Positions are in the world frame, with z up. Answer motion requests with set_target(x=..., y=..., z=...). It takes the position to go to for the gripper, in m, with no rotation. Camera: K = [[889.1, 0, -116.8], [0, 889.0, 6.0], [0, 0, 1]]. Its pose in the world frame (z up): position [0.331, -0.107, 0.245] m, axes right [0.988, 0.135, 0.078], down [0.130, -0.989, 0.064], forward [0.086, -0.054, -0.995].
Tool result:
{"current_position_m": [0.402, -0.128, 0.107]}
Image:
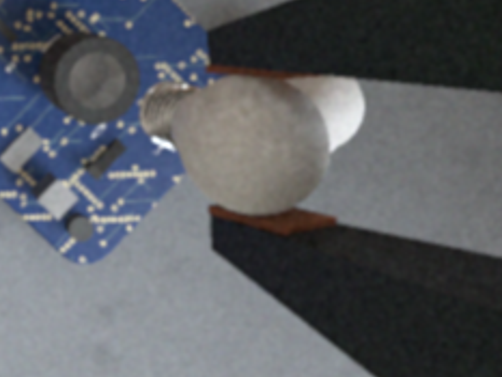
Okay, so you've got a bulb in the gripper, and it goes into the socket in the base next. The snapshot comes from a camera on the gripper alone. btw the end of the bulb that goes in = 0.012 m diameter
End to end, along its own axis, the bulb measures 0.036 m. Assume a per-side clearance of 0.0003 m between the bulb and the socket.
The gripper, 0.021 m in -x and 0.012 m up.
set_target(x=0.381, y=-0.128, z=0.119)

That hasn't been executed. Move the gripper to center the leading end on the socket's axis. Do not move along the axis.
set_target(x=0.401, y=-0.128, z=0.107)
